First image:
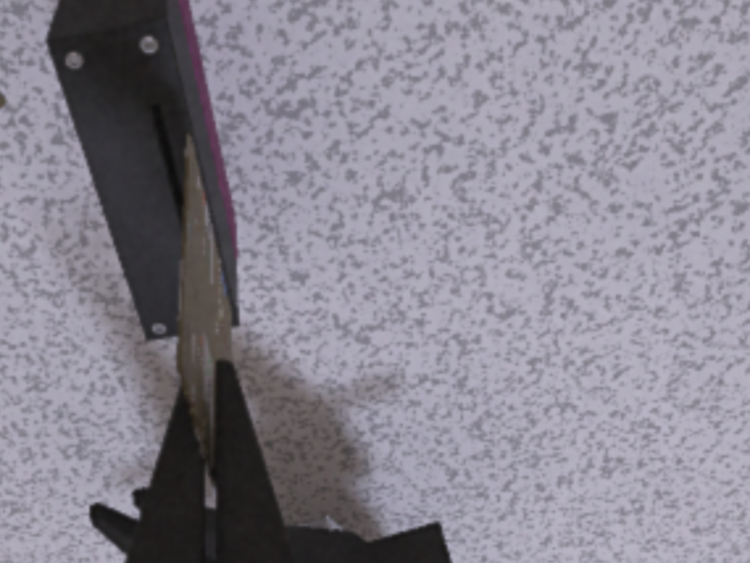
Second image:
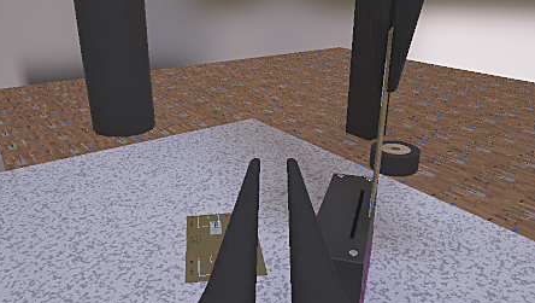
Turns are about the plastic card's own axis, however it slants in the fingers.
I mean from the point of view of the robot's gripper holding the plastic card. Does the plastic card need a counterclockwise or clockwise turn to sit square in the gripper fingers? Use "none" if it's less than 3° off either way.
clockwise

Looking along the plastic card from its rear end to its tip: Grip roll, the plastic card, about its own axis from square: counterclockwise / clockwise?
counterclockwise

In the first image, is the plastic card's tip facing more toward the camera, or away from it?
away

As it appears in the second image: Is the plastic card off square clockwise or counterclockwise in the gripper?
counterclockwise
